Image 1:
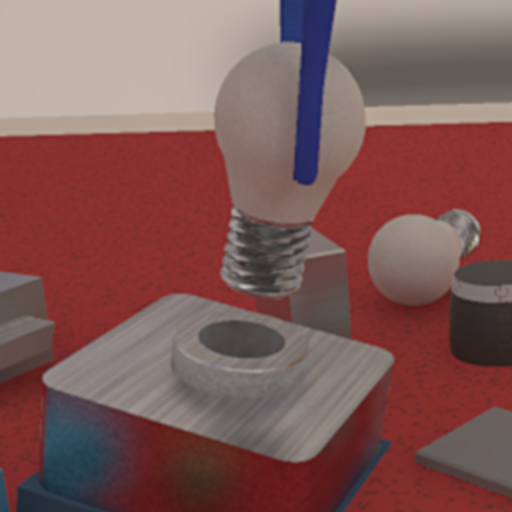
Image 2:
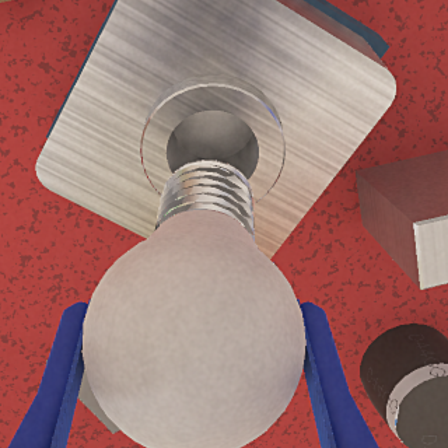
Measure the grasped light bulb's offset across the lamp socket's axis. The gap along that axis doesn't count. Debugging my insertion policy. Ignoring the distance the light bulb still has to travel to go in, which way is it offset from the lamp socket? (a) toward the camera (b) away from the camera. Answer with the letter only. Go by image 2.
b
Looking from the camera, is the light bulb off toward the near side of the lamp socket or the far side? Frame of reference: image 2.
Far side
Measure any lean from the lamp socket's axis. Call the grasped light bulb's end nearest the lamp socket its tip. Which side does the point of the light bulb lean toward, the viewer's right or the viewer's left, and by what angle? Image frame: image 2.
The viewer's right, 2°
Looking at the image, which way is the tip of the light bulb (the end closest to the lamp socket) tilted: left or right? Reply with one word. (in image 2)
right
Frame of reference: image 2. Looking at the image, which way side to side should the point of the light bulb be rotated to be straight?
Left
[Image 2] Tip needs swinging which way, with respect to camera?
Away from the camera.
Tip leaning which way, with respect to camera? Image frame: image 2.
Toward the camera.
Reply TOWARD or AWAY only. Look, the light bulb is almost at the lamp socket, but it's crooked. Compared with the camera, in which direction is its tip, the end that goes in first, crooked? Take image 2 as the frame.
TOWARD
